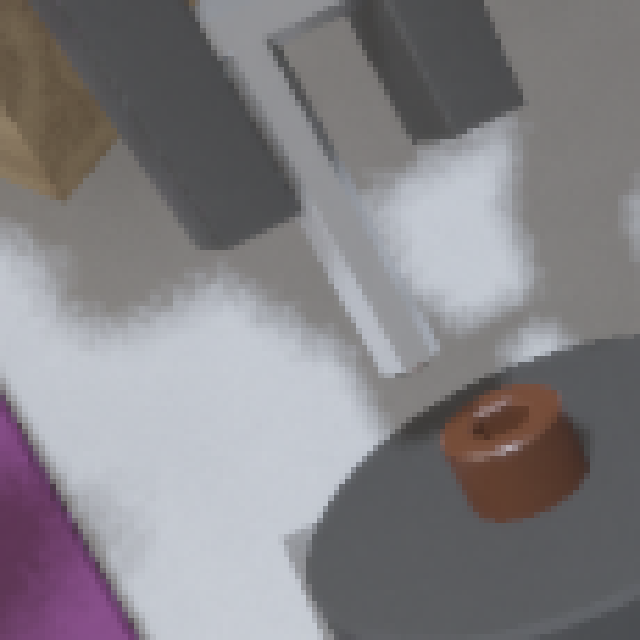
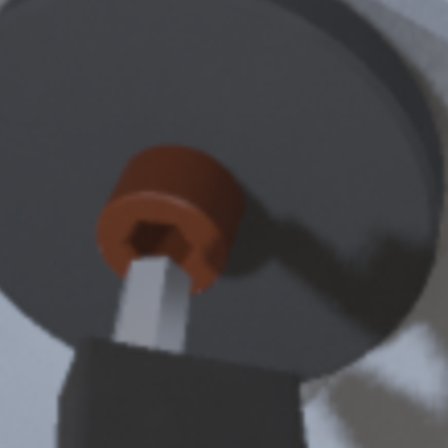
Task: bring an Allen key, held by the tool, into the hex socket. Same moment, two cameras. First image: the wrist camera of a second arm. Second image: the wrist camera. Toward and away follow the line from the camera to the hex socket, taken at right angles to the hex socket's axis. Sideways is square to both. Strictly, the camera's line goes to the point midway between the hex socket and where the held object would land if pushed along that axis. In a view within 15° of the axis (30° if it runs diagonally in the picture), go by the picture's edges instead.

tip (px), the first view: [413, 364]
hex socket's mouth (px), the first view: [499, 417]
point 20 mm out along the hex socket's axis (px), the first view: [422, 252]
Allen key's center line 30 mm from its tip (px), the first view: [263, 86]
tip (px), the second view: [157, 278]
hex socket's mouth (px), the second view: [159, 248]
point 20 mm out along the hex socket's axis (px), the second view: [97, 392]
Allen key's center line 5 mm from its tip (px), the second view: [151, 317]
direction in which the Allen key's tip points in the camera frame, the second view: [0.10, -0.60, 0.79]
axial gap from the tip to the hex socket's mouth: 9.6 mm
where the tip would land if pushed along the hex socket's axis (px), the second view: [184, 213]
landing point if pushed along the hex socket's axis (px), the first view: [450, 440]
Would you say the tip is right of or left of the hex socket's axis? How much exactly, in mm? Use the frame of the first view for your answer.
left, 5.5 mm
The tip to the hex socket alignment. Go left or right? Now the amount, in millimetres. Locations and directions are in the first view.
right, 5.5 mm
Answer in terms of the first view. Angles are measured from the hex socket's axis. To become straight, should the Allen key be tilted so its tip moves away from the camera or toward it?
It should be tilted so its tip moves away from the camera.
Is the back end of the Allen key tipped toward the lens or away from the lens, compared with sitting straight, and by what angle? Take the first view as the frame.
Away from the lens, 9.3°
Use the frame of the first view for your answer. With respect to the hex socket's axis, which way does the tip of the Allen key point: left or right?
right
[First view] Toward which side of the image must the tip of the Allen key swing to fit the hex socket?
Left
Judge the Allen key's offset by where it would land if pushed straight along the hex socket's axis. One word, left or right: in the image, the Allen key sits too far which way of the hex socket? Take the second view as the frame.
right
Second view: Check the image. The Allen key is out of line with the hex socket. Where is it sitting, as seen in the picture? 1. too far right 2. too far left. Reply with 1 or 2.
1
